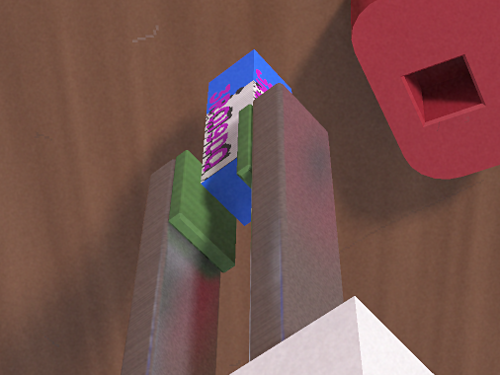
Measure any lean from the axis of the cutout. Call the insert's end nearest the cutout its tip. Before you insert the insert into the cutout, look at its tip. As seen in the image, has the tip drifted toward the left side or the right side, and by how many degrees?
The left side, 3 degrees
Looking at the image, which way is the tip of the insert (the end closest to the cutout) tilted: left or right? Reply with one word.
left
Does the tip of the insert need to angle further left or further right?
Further right
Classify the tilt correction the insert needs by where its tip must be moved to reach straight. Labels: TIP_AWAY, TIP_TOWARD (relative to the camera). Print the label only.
TIP_TOWARD
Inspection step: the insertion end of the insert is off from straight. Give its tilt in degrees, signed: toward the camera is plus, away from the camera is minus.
-4°
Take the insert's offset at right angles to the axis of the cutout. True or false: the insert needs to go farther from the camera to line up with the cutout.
True
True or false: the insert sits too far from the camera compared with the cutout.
False
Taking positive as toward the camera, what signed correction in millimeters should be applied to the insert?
-2 mm
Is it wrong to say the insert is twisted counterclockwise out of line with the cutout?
No
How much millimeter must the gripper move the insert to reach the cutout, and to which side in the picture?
32 mm to the right
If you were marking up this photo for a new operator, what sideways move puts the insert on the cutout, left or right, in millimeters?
Right, 32 mm
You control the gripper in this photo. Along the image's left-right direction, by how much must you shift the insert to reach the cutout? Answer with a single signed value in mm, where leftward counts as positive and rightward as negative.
-32 mm
